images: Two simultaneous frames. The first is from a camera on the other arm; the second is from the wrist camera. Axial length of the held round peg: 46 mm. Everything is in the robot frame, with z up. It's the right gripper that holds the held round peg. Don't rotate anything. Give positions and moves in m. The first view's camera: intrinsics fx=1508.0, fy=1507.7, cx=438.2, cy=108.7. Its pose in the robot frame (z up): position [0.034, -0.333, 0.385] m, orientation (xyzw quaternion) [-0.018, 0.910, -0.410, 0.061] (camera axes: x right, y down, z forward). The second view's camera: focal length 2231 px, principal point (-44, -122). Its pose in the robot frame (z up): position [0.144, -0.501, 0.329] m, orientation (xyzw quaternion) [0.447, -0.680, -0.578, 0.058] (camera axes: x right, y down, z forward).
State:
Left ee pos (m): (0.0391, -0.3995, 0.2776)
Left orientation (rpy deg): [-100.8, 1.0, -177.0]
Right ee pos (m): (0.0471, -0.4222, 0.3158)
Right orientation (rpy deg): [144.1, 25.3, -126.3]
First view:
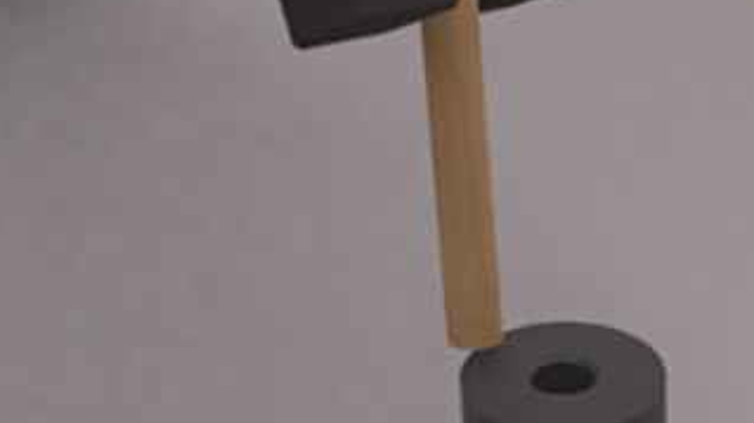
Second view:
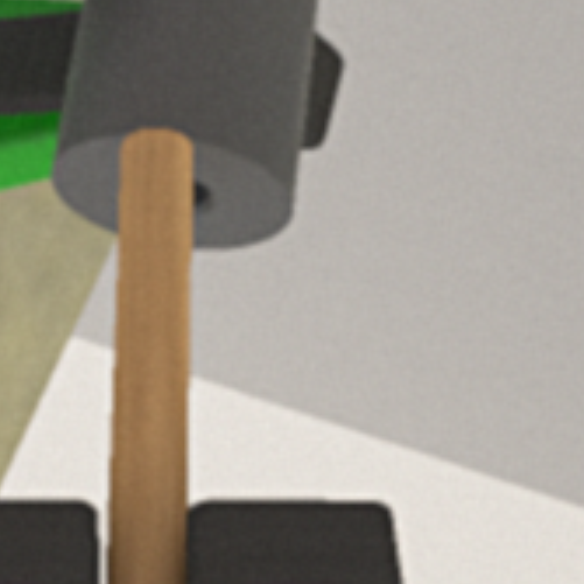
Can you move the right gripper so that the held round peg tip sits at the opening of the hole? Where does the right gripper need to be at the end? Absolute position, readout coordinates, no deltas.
(0.0402, -0.4186, 0.3161)

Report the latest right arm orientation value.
[144.1, 25.3, -126.3]

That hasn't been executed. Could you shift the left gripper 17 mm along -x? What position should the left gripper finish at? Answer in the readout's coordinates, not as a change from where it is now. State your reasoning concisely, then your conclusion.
Now at (0.0391, -0.3995, 0.2776)
Move by (-0.0170, 0.0000, 0.0000)
x: 0.0391 - 0.0170 = 0.0221
y: -0.3995 + 0.0000 = -0.3995
z: 0.2776 + 0.0000 = 0.2776
So: (0.0221, -0.3995, 0.2776)
